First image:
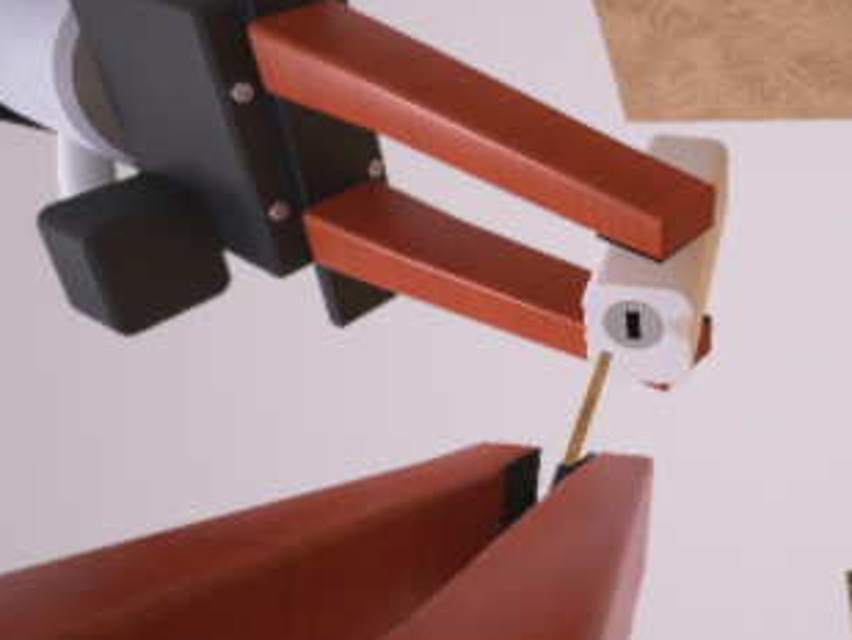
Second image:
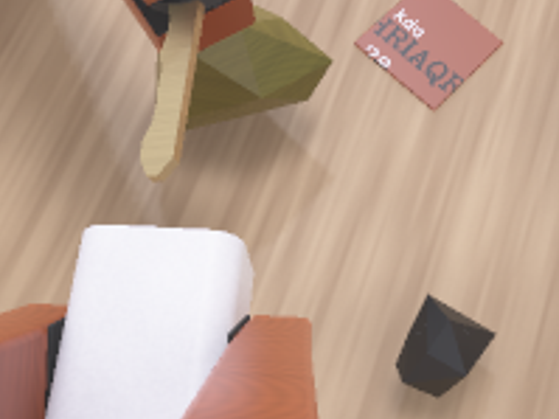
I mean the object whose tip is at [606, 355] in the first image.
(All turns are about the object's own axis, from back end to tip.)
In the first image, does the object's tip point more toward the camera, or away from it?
away

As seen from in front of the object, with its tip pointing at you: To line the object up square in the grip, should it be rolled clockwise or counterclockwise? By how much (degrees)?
clockwise, 18°

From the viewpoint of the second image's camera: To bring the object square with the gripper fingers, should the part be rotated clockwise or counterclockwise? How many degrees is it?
clockwise, 18°

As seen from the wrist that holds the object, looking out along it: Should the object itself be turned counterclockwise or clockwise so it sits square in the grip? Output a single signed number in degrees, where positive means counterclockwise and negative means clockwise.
18
